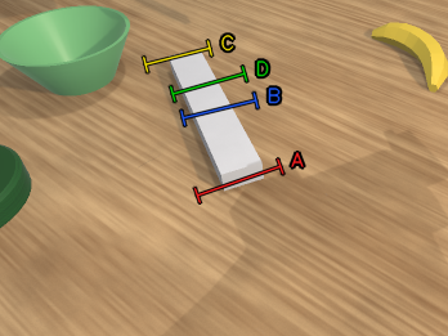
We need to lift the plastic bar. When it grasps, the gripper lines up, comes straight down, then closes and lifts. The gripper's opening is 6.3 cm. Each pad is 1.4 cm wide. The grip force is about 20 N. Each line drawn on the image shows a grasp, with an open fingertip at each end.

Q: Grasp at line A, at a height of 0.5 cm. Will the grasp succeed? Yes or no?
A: Yes
